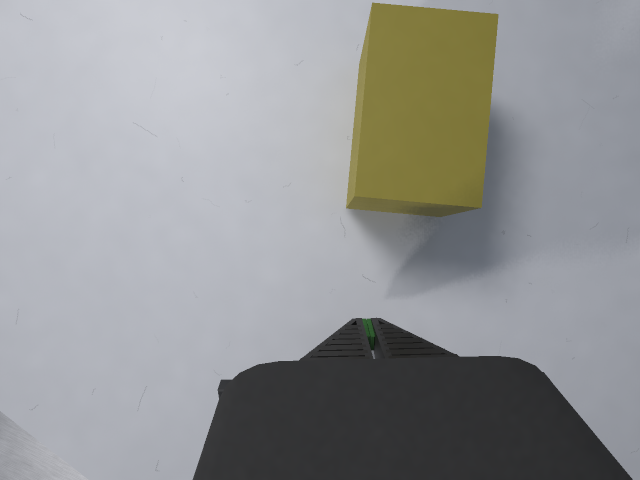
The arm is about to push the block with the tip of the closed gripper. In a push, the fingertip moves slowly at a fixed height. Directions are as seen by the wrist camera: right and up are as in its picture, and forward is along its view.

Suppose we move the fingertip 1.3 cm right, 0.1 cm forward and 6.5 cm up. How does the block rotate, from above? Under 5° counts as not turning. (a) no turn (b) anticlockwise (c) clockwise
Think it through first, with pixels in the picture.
The push goes from [366, 325] to [392, 193].
In the picture, it goes mostly up.
The center of mass is at [411, 125]. Projected to the push's height, it's at [405, 133].
The push's line passes through the center of mass.
Pushing up, through the center of mass, slides it with almost no turn.
Answer: a
